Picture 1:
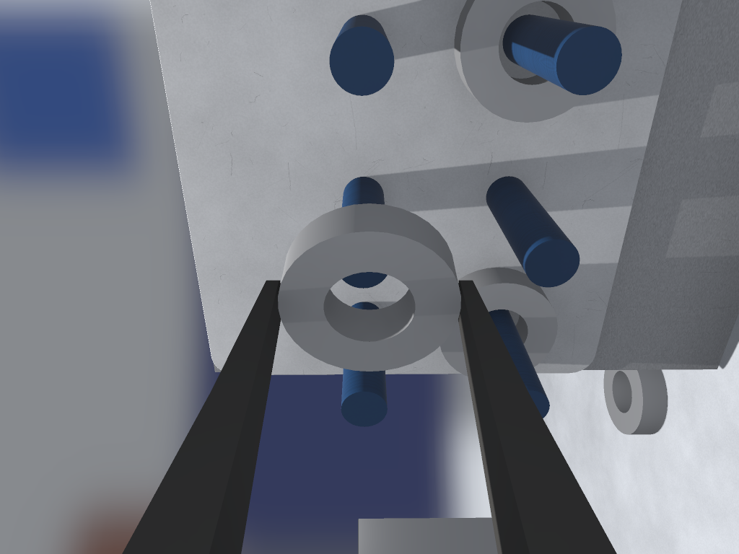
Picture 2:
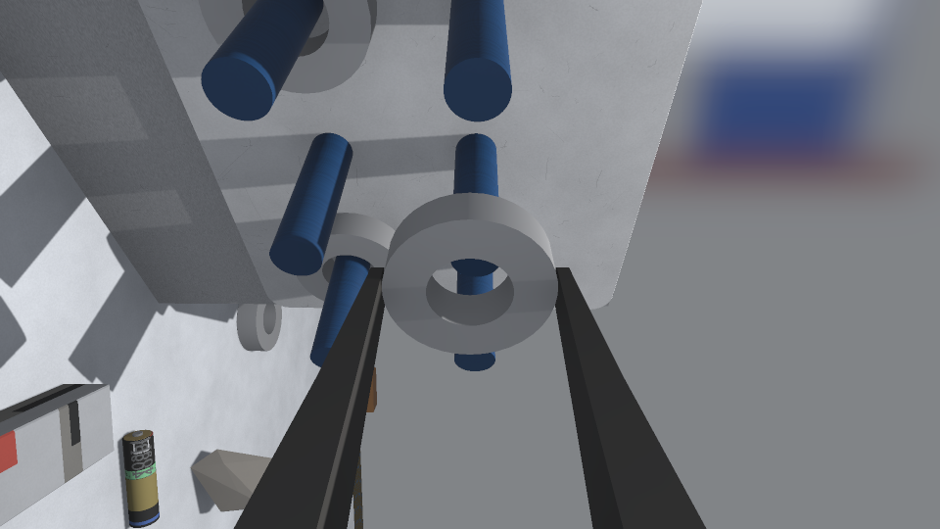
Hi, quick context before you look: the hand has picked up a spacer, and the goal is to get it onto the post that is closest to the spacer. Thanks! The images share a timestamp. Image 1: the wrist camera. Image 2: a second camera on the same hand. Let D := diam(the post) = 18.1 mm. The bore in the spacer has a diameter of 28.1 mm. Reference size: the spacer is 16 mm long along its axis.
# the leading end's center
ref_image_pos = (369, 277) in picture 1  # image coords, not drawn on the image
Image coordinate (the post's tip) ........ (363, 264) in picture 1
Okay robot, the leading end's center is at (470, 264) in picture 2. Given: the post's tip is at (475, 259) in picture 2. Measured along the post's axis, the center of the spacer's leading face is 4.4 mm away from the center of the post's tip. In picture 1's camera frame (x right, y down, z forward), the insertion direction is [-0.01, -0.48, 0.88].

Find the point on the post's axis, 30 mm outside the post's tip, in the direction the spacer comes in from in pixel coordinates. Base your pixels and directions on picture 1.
(363, 312)

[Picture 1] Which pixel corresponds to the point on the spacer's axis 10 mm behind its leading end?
(369, 296)

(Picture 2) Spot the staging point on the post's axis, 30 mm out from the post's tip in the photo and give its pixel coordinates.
(475, 328)

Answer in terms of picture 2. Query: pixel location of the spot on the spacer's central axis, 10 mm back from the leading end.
(470, 282)

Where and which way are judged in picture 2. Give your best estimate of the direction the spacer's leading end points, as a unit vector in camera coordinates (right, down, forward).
[0.00, -0.61, 0.80]

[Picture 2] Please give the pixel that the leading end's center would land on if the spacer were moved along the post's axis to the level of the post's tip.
(470, 254)

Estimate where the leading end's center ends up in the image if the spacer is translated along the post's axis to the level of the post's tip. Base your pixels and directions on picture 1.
(369, 271)

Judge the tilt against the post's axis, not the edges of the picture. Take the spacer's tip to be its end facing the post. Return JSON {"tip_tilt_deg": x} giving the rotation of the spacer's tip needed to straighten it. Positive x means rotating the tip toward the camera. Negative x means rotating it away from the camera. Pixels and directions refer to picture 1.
{"tip_tilt_deg": -9}

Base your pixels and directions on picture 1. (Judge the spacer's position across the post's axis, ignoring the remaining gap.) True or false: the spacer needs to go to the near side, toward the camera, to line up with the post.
True

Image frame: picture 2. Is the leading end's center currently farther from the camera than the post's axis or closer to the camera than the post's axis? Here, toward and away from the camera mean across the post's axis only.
closer

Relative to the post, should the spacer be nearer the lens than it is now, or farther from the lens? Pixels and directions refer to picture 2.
Farther
